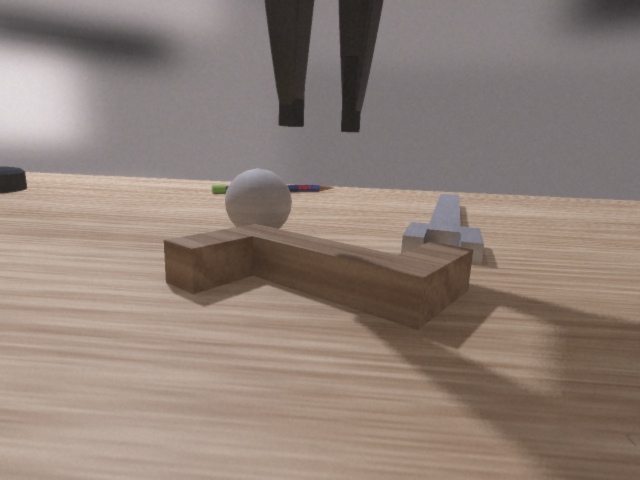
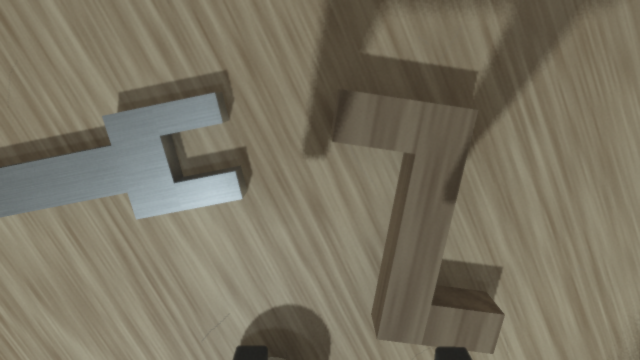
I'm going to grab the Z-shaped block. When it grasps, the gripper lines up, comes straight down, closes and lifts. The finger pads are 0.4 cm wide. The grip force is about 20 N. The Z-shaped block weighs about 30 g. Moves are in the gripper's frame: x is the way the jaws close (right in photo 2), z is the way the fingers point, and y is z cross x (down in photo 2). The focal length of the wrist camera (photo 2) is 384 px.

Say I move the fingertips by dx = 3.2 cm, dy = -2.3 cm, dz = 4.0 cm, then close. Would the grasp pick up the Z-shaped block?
No

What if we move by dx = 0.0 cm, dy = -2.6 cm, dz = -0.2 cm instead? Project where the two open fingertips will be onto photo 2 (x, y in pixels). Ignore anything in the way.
[265, 272] and [444, 274]

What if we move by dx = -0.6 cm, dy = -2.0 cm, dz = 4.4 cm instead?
[264, 229] and [386, 230]

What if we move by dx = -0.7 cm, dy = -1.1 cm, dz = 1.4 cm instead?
[248, 291] and [398, 292]

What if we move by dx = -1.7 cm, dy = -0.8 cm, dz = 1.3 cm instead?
[215, 301] and [365, 303]
